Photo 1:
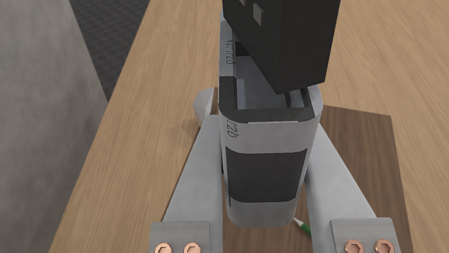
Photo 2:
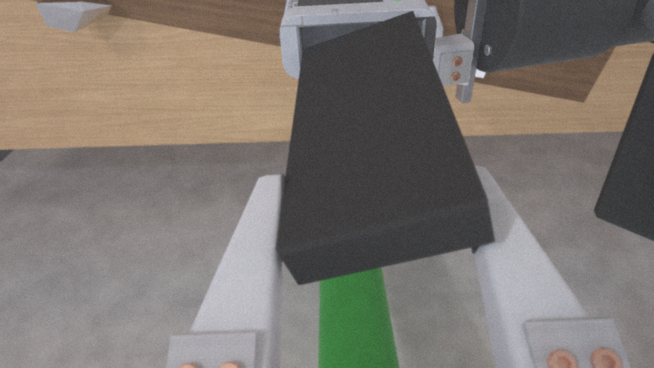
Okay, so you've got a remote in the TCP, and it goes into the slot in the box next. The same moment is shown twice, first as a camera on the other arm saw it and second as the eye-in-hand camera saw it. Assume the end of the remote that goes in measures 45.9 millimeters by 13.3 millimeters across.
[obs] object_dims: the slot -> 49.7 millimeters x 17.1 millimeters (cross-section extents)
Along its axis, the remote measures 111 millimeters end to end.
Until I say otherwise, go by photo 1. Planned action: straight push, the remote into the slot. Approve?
No. Roll the remote 17° clockwise, as seen from its tail end. Then push it straight in.

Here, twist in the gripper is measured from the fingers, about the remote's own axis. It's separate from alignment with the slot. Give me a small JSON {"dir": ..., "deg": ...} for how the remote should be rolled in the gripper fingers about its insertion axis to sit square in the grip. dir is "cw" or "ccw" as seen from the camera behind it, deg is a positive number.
{"dir": "cw", "deg": 17}

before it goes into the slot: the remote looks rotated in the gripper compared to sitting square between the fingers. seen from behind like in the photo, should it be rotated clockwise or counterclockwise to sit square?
clockwise
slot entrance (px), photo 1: (263, 50)
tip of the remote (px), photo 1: (265, 47)
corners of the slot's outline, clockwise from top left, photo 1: (233, 12), (280, 10), (305, 104), (237, 106)
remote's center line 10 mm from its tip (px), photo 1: (266, 16)
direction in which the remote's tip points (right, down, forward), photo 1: [0.08, 0.69, 0.72]
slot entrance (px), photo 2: (360, 45)
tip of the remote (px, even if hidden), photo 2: (361, 44)
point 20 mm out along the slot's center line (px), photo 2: (364, 65)
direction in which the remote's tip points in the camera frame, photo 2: [0.01, -0.64, 0.77]
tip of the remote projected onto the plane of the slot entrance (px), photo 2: (360, 43)
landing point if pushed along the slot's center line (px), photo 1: (265, 50)

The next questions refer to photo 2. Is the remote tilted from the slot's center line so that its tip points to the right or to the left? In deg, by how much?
2° right
